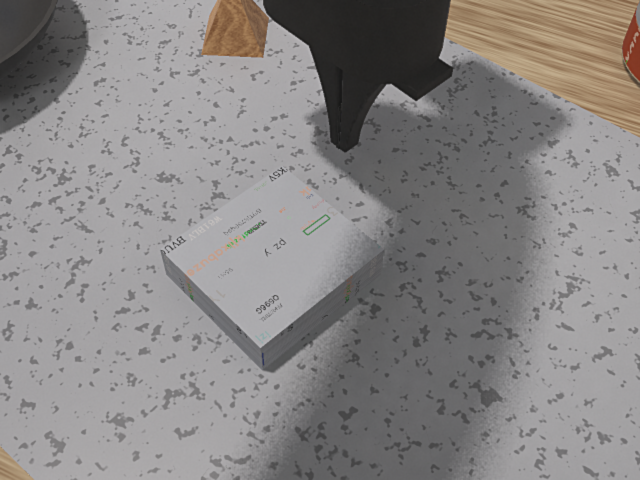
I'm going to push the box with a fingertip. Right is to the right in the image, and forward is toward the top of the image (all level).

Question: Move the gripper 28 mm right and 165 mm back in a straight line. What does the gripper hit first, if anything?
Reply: The box
